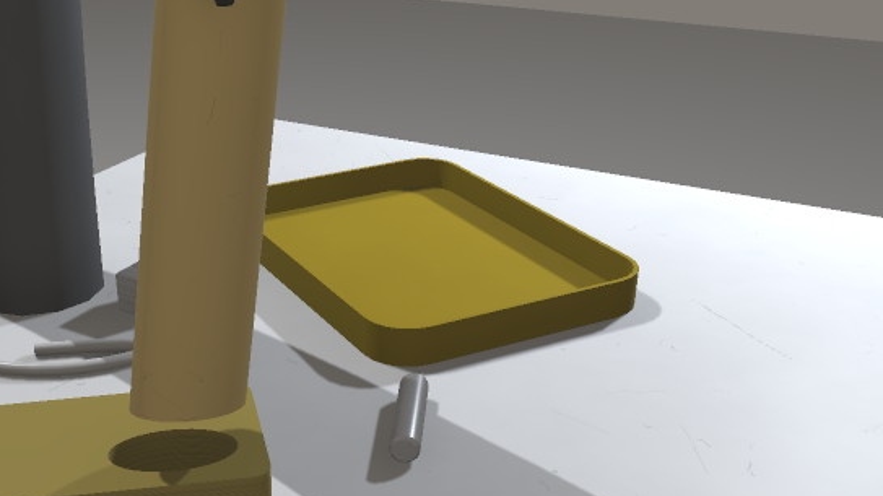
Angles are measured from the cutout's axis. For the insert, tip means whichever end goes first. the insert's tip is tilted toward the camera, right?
yes
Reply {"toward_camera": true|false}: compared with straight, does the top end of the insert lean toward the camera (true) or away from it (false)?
{"toward_camera": false}
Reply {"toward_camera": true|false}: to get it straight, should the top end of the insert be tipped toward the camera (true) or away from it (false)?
{"toward_camera": true}
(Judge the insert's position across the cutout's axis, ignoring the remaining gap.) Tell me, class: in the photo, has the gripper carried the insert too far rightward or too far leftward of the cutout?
It has carried it too far rightward.
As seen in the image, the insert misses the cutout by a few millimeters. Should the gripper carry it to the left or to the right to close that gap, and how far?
To the left, 5.9 mm
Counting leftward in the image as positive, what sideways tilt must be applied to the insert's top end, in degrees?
8.2°
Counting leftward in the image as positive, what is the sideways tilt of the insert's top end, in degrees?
-8.2°
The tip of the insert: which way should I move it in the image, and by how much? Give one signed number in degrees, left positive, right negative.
-8.2°
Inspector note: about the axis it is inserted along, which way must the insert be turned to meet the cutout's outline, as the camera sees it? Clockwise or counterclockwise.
clockwise
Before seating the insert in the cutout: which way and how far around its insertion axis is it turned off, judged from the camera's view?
counterclockwise 26.9°
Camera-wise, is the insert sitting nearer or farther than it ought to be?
farther
